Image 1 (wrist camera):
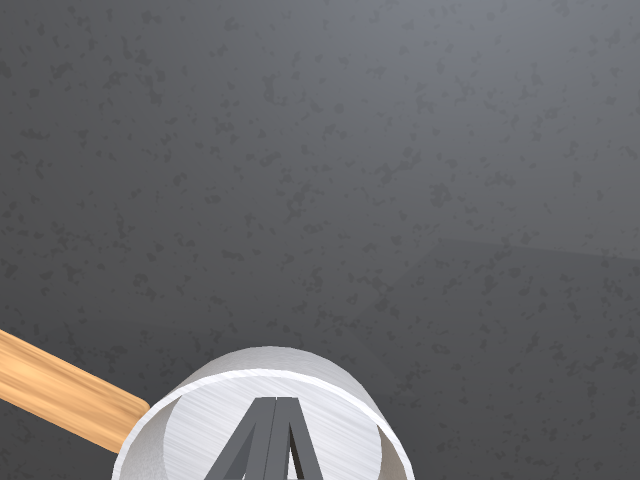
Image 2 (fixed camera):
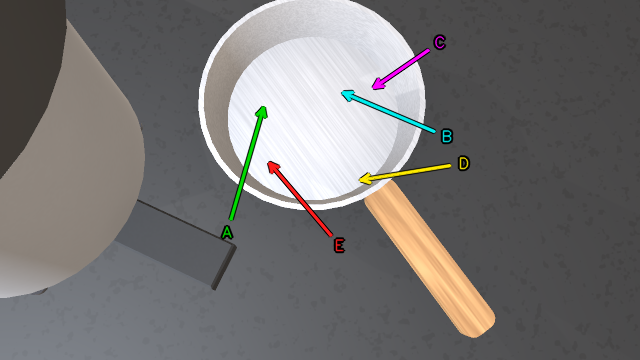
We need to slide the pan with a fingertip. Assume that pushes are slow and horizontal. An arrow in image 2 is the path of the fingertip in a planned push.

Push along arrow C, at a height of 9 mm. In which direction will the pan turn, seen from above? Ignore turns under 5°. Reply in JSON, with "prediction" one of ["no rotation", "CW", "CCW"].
{"prediction": "no rotation"}
